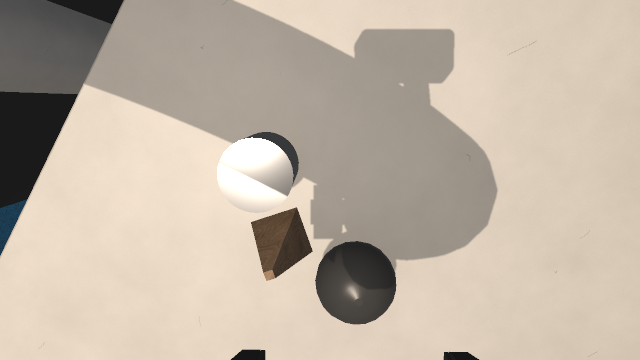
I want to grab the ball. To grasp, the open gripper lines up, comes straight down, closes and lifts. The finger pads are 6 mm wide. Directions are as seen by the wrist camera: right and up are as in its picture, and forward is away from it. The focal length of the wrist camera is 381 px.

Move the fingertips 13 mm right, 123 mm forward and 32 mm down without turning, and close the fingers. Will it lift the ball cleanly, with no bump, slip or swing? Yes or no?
No
